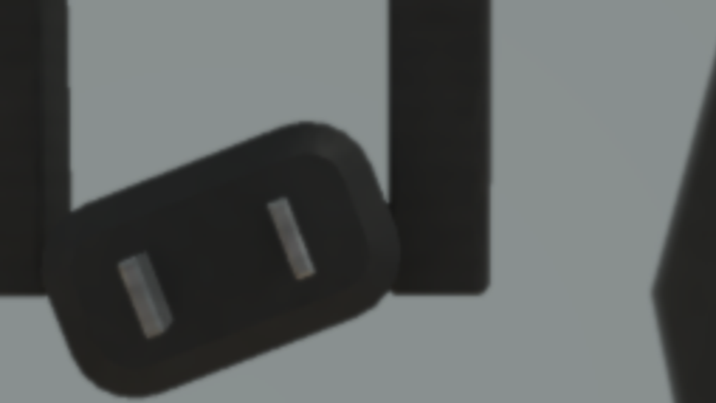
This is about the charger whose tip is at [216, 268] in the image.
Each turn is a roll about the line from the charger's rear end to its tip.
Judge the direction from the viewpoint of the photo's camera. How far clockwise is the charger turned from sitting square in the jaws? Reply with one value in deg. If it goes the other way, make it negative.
-21
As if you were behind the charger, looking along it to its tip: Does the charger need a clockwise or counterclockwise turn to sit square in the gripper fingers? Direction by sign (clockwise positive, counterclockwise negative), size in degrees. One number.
-21
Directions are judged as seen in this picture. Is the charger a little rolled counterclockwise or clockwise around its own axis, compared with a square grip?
counterclockwise
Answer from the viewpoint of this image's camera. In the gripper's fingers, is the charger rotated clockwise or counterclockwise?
counterclockwise
